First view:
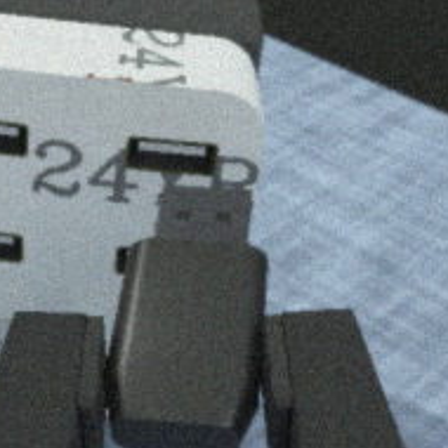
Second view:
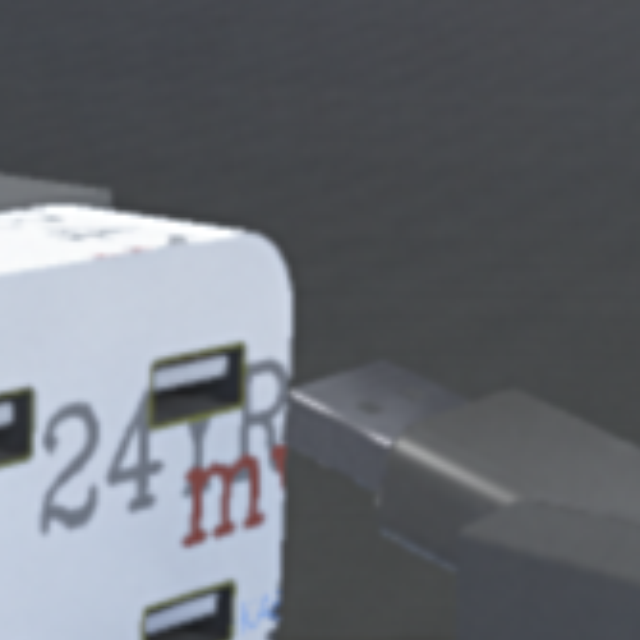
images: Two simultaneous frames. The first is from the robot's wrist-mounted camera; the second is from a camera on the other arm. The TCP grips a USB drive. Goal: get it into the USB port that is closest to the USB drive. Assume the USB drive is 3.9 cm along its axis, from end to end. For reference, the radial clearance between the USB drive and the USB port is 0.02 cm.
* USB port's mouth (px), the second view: [198, 385]
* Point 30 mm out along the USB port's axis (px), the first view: [171, 285]
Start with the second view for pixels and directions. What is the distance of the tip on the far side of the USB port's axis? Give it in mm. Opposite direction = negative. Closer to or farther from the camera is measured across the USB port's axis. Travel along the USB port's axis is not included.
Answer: 5
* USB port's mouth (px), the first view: [171, 156]
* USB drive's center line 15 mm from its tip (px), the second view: [478, 473]
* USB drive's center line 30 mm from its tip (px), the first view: [183, 377]
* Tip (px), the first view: [207, 197]
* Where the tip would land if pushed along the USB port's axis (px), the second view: [233, 381]
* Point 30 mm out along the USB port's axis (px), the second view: [528, 445]
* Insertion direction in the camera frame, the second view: [-0.86, -0.19, 0.48]
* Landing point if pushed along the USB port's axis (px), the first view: [205, 161]
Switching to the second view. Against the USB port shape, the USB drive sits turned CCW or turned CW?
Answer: CCW
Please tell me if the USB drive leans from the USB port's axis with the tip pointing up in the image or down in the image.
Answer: Up
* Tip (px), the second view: [331, 399]
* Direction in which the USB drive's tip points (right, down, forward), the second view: [-0.77, -0.42, 0.48]
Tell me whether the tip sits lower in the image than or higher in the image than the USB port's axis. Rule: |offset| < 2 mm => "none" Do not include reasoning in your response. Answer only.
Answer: none
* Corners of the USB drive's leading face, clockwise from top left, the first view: [163, 182], [252, 188], [251, 210], [164, 205]
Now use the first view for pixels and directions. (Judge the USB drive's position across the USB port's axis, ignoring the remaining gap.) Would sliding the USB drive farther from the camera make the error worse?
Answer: Yes
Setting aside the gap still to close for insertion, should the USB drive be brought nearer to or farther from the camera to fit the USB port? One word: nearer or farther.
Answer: nearer
